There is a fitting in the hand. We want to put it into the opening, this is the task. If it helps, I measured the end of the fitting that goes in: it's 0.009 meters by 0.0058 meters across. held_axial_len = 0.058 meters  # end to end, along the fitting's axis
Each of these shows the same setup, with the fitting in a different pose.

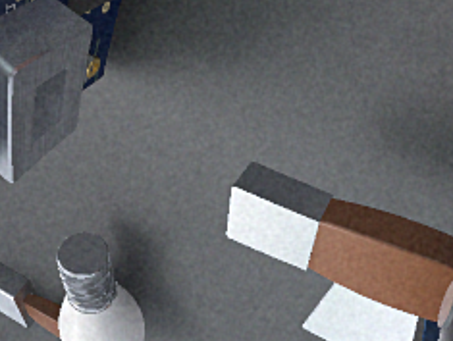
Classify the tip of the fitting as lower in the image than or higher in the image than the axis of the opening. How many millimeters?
Higher, 4.1 mm
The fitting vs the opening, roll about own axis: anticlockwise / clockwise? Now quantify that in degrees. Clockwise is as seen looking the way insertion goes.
0°
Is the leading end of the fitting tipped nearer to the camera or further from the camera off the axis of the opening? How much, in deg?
Further, 8°
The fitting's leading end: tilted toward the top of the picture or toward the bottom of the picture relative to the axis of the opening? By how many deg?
Down, 8°

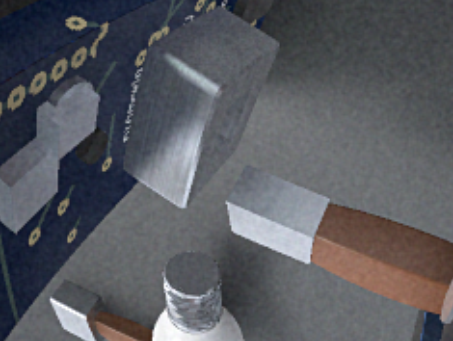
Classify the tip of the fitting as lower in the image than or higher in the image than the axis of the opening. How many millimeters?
Lower, 7.3 mm
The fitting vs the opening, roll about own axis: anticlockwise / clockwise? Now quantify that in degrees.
Anticlockwise, 22°
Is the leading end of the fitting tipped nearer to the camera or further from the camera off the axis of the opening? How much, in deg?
Further, 6°
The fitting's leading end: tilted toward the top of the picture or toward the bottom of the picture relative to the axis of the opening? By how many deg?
Down, 8°

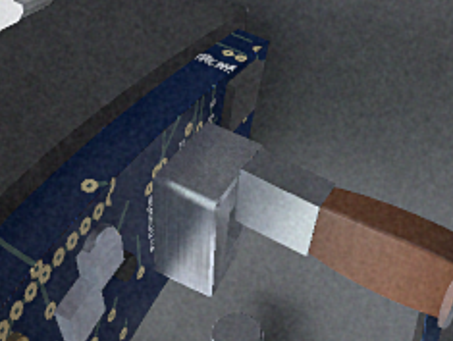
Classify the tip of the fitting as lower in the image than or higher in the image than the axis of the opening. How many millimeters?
Higher, 5.6 mm
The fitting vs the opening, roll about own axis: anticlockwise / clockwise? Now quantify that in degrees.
Clockwise, 1°
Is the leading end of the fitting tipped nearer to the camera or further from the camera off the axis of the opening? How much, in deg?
Further, 4°
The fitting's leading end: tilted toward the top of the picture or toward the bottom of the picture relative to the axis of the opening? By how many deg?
Up, 3°

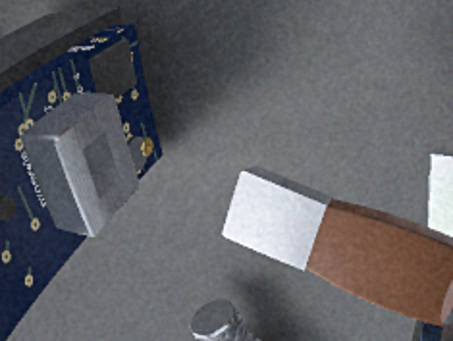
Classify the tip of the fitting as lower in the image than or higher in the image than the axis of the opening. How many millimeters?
Lower, 2.3 mm
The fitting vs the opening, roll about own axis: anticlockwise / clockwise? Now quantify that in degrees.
Clockwise, 28°
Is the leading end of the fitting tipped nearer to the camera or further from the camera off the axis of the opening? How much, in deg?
Nearer, 13°
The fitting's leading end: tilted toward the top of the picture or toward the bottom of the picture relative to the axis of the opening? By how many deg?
Up, 15°

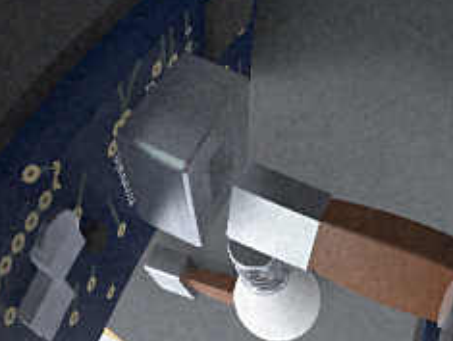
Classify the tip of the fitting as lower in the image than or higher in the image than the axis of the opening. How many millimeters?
Lower, 3.0 mm
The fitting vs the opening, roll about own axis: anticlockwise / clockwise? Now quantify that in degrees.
Clockwise, 18°
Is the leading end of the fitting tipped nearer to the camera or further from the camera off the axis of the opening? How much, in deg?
0°
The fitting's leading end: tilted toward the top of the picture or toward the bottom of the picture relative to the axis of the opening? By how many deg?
0°

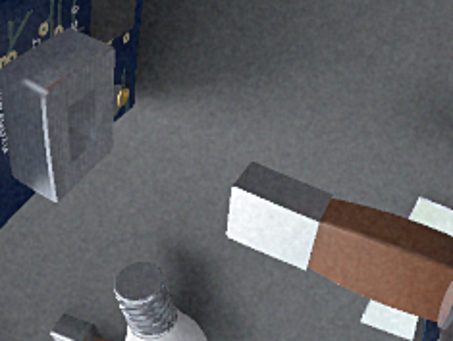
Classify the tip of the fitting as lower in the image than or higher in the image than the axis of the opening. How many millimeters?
0.0 mm
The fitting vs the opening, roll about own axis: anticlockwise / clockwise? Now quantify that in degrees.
0°
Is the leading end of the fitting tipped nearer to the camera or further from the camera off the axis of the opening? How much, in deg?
0°
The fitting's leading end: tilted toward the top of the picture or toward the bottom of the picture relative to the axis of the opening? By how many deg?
0°

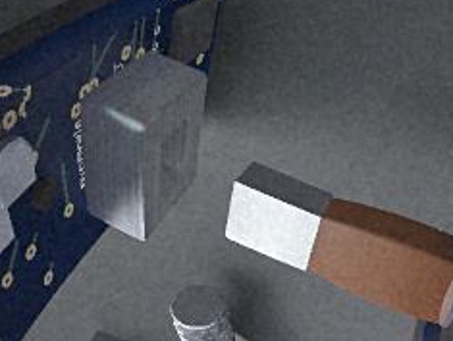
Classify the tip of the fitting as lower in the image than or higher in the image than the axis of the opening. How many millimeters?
Lower, 1.3 mm
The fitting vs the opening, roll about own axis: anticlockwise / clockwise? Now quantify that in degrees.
Clockwise, 7°
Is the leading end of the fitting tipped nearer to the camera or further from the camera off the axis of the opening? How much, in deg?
0°
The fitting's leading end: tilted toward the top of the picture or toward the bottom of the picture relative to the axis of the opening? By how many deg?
0°

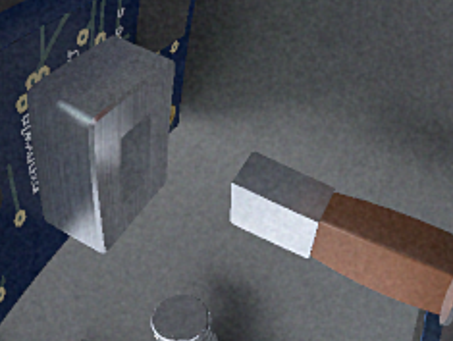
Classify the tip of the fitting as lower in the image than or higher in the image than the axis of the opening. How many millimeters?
Higher, 2.1 mm
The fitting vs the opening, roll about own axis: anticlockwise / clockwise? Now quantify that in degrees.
Anticlockwise, 13°
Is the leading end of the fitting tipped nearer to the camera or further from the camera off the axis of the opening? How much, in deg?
Nearer, 1°
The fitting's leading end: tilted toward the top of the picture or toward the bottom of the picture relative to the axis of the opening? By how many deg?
Up, 2°
